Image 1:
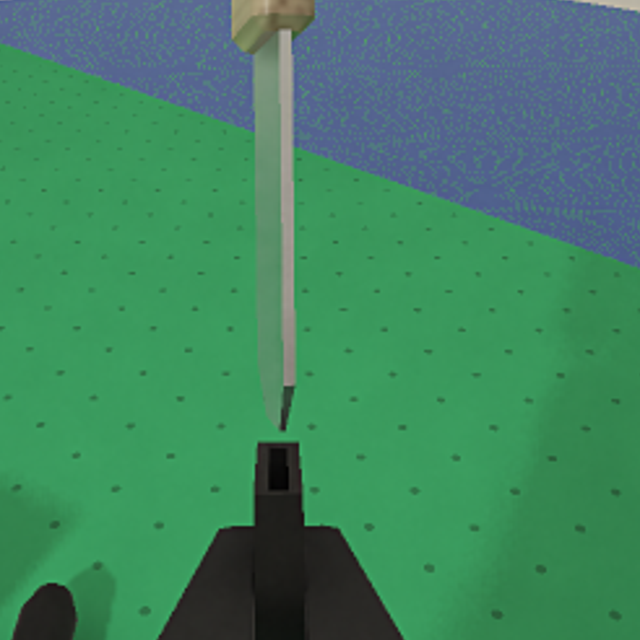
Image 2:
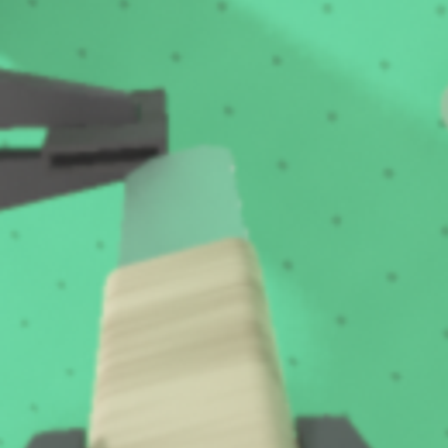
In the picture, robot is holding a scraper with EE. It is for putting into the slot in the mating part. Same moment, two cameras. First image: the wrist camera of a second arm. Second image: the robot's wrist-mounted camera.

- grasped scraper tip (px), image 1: (275, 423)
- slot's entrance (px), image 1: (278, 465)
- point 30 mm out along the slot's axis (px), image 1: (275, 250)
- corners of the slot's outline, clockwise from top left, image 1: (268, 444), (287, 444), (289, 489), (267, 489)
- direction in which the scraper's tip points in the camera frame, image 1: [0.01, 1.00, 0.06]
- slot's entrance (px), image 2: (105, 157)
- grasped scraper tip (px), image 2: (177, 154)
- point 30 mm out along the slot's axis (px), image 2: (97, 211)
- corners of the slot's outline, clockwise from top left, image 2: (50, 155), (158, 146), (159, 160), (51, 168)
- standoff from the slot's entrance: 2.3 mm
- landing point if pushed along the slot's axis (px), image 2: (177, 150)
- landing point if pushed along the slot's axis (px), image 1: (275, 438)
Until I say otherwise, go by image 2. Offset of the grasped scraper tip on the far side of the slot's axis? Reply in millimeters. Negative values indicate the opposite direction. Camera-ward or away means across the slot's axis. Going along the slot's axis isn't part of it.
-2.2
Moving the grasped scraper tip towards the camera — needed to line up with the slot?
no
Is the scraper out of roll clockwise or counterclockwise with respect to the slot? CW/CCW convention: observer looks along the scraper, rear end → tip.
counterclockwise
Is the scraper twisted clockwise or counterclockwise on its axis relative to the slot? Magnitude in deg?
11 degrees counterclockwise
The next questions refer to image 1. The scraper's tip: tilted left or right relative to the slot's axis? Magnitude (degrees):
0 degrees
